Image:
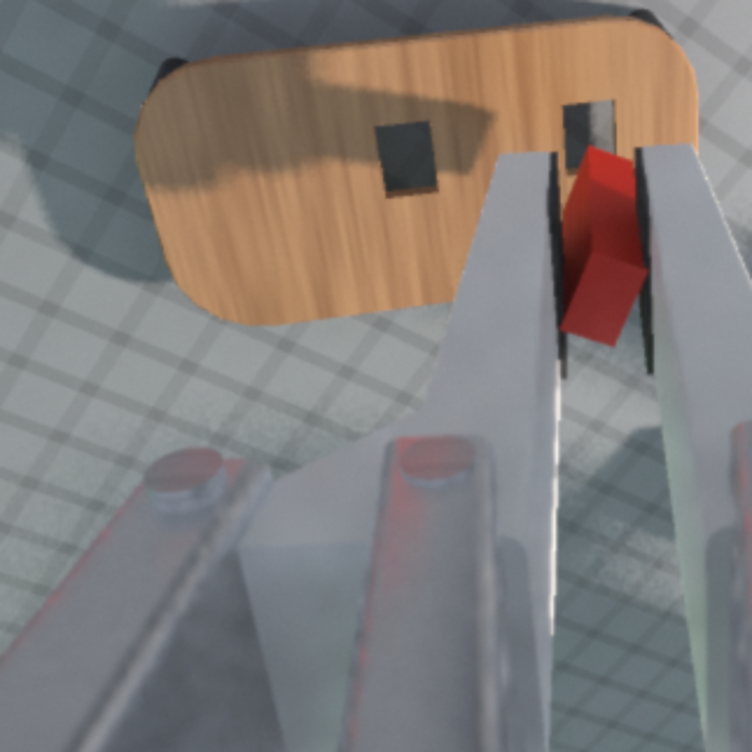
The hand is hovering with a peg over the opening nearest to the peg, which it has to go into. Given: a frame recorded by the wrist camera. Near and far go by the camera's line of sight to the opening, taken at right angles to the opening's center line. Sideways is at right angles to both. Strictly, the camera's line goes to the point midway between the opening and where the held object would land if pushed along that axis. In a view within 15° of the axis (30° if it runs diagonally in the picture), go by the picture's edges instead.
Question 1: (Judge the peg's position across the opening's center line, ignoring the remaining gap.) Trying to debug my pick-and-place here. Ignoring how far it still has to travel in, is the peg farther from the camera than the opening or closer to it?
Farther

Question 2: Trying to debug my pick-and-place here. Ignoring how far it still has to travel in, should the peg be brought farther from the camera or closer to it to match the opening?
Closer

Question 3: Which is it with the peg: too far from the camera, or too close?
Too far from the camera, 1.0 mm.

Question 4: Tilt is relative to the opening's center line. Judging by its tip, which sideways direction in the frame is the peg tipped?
Right

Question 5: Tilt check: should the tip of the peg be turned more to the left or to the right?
left

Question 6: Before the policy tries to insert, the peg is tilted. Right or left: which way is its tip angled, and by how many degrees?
Right, 7 degrees

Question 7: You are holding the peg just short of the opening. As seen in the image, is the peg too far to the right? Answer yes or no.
No

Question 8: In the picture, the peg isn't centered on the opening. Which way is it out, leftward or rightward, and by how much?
Leftward, 1.8 mm

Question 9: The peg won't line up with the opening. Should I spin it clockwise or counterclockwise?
Spin it 23° counterclockwise.

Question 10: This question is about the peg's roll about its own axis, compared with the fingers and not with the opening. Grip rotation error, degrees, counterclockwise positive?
-23°

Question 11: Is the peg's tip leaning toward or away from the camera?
It's leaning away from the camera.
